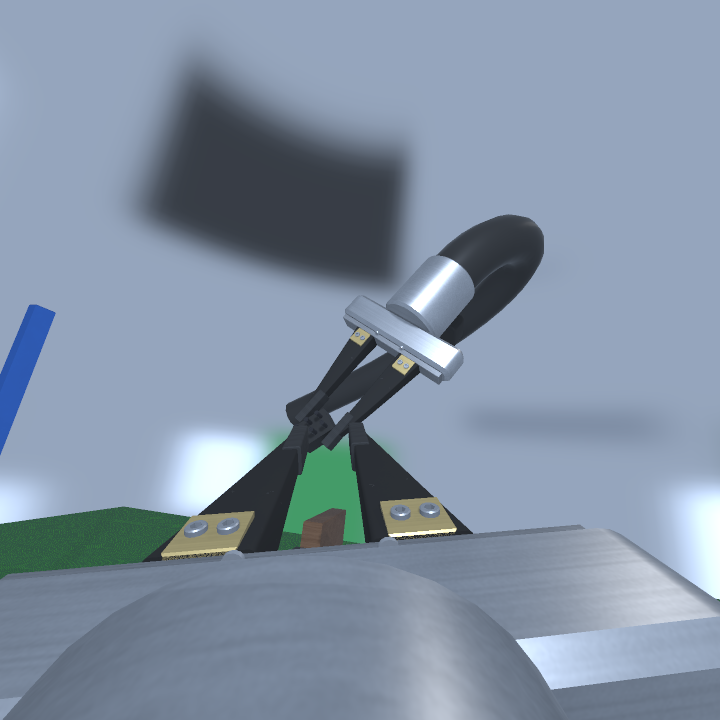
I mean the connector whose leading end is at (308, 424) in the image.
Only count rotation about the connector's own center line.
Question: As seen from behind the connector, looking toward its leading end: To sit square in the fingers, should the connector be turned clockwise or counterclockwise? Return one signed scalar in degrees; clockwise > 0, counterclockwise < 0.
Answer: 18
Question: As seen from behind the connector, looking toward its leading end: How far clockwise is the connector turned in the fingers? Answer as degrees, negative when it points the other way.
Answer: -18
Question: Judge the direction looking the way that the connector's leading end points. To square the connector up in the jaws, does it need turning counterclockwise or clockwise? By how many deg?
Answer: Clockwise, 18 degrees
